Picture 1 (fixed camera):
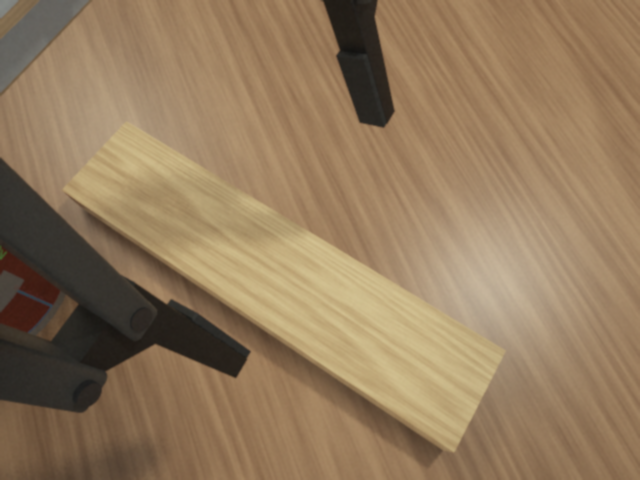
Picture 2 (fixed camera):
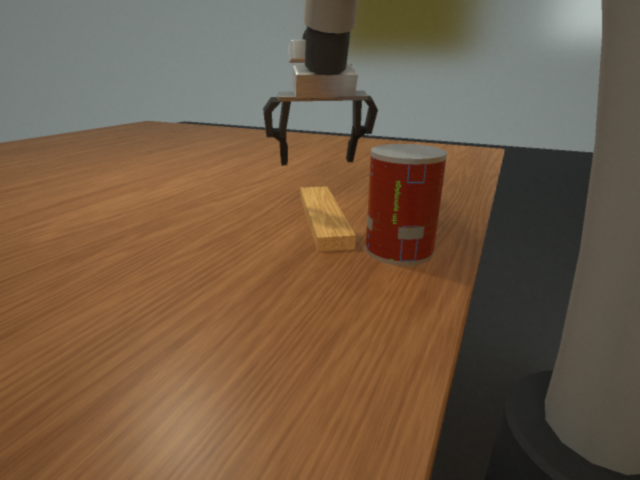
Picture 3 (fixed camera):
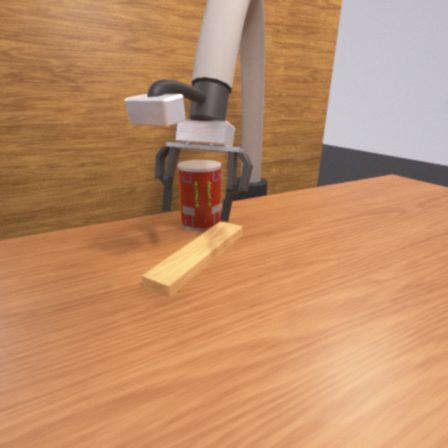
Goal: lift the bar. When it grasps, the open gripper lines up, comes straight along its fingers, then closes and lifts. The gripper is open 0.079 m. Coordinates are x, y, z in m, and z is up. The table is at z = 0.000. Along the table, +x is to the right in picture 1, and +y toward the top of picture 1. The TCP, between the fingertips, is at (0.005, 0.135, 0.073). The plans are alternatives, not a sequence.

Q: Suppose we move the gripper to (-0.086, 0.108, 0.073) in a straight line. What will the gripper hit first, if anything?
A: Nothing

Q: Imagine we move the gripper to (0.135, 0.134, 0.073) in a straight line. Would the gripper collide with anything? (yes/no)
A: no

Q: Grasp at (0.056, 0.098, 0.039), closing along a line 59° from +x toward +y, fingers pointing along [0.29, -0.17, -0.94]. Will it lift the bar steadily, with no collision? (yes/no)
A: no
